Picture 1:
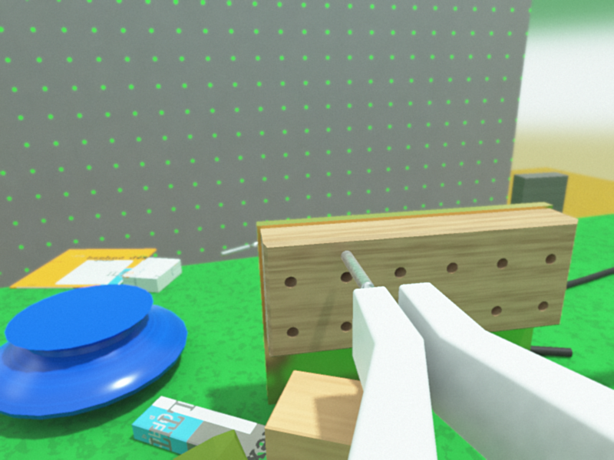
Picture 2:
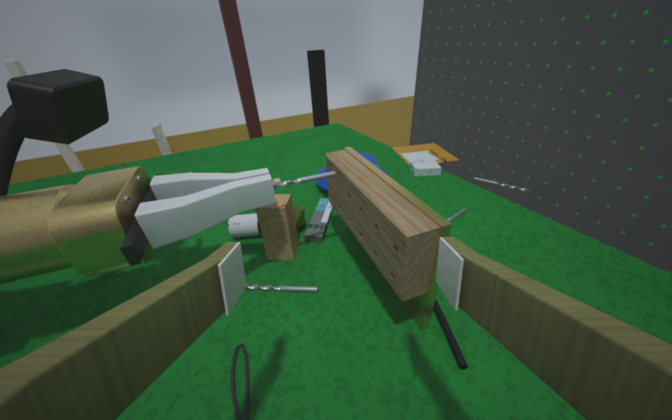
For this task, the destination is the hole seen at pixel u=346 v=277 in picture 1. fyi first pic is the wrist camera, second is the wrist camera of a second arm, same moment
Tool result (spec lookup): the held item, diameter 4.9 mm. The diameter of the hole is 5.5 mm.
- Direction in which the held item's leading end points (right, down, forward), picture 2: [0.94, -0.23, 0.27]
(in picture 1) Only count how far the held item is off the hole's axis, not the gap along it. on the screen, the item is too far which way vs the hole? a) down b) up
b
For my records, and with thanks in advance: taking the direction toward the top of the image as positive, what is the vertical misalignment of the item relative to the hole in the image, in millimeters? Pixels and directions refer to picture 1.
+11 mm
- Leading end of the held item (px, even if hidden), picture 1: [346, 255]
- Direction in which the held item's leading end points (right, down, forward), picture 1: [-0.15, -0.31, 0.94]
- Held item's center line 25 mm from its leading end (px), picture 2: [308, 179]
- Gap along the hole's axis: 2 mm
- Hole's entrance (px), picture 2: [338, 184]
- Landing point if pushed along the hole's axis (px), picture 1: [344, 253]
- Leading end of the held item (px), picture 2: [335, 173]
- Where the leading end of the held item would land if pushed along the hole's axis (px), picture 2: [337, 173]
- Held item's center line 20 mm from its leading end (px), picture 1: [358, 274]
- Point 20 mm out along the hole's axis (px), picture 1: [358, 298]
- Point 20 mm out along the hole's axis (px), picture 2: [317, 188]
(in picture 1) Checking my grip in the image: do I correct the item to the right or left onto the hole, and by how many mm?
Right, 1 mm
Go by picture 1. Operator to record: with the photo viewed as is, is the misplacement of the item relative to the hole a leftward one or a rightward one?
Leftward
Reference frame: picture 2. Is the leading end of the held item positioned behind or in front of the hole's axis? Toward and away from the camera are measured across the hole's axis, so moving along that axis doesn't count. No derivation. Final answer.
In front
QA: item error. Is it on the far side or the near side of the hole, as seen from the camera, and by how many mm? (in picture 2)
Near side, 4 mm
